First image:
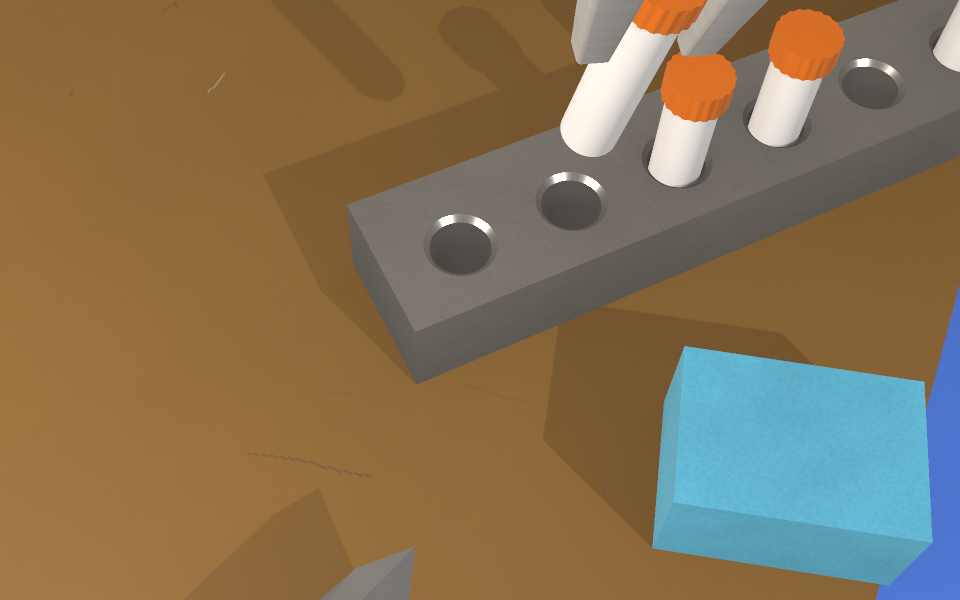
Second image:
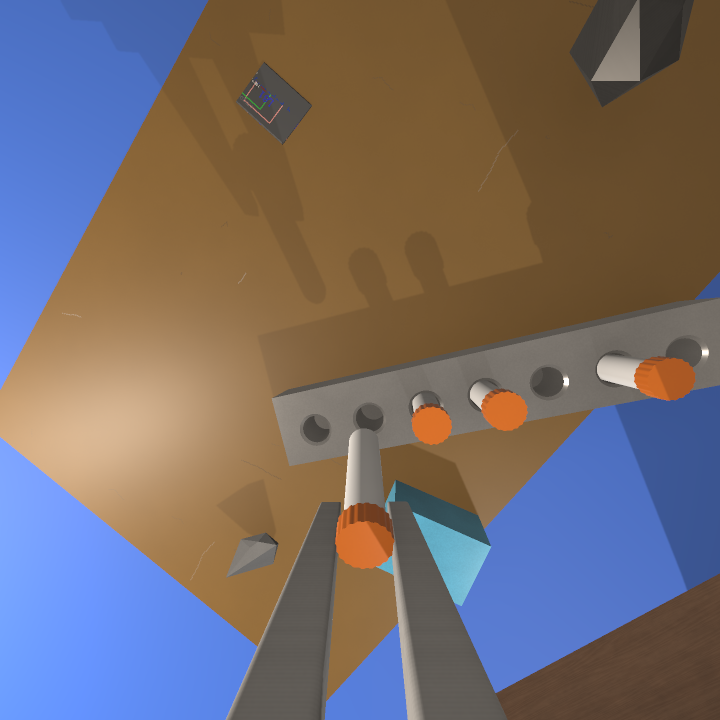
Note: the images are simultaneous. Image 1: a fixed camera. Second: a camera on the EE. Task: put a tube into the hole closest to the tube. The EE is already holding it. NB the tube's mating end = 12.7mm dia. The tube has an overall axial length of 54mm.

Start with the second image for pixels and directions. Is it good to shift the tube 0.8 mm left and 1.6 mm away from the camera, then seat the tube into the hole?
No. That move goes the wrong way. Swing the tube's back end 9° left and 7° toward the camera, pivoting on its tip. Shift the tube 0.8 mm left and 1.6 mm toward the camera. Then slide it straight in.
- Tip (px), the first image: [587, 133]
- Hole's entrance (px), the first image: [571, 201]
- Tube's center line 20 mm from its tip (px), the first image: [614, 82]
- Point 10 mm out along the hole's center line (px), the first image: [576, 175]
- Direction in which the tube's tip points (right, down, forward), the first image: [-0.19, 0.39, 0.90]
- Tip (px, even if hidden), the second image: [363, 440]
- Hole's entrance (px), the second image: [369, 418]
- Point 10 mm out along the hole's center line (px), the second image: [367, 424]
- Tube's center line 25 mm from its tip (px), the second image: [364, 476]
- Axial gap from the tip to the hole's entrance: 27.0 mm
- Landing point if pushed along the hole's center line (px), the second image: [369, 422]
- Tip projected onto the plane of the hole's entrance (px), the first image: [574, 206]
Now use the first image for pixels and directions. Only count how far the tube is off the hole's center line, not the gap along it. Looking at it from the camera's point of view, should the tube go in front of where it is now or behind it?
behind
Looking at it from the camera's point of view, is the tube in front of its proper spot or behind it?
front
